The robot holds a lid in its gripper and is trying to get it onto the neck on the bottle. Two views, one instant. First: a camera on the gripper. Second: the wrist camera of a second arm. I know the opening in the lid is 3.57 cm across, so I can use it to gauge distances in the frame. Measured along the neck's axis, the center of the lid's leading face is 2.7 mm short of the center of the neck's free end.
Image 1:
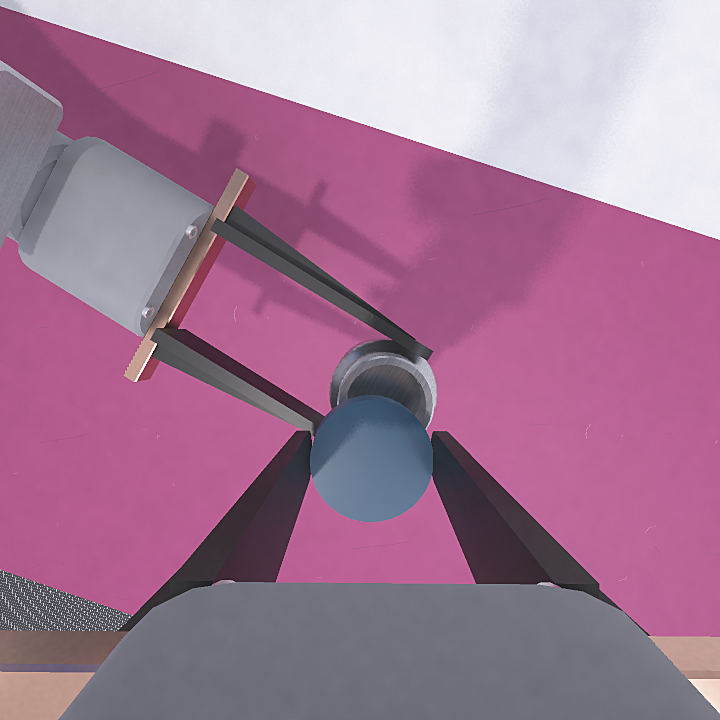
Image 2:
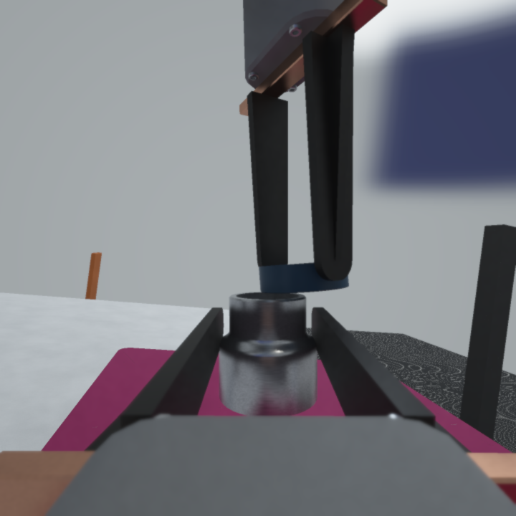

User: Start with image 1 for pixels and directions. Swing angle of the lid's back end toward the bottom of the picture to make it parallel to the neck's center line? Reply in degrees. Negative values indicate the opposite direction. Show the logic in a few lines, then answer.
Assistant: Leading end at [369, 451]
10 mm back along its center line: [371, 459]
If it were straight, that would be at [370, 461]
The difference has a component of 1.4 px toward the top of the picture
At about 2.94 px/mm, that's 1.4 / 2.94 = 0.5 mm
Its back end leans asin(0.5 / 10) = 3° that way, so its leading end points toward the bottom of the picture
Final answer: 3
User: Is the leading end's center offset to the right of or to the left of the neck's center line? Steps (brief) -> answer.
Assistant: Leading end at [369, 451], neck at [385, 404]
Gap along the axis ≈ 2.7 mm
Pushed straight on, it lands at [369, 449]
Its miss has a component of 15.9 px to the left
Scale that way ≈ 2.79 px/mm
Offset = 15.9 / 2.79 = 5.7 mm
Final answer: left
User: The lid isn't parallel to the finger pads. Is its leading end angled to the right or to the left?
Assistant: left
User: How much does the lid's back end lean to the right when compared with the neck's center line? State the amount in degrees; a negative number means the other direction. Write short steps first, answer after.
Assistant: Leading end at [369, 451]
10 mm back along its center line: [371, 459]
If it were straight, that would be at [370, 461]
The difference has a component of 1.7 px to the right
At about 3.02 px/mm, that's 1.7 / 3.02 = 0.6 mm
Its back end leans asin(0.6 / 10) = 3° that way, so its leading end points to the left
Final answer: 3
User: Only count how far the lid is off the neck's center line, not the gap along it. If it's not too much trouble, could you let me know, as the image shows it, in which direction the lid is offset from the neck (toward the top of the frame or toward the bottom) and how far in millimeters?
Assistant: Toward the bottom of the frame, 16.4 mm
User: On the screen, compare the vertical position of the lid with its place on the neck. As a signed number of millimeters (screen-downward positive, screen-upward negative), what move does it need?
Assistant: -16.4 mm
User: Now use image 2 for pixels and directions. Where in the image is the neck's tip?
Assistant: [267, 295]
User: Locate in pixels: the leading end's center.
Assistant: [303, 288]
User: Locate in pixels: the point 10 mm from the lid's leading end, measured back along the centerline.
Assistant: [302, 267]
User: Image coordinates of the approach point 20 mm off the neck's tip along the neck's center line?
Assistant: [267, 251]
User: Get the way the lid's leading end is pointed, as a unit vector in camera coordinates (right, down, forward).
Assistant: [0.07, 1.00, -0.03]
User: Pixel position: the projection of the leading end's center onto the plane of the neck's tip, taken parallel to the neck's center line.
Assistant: [303, 294]
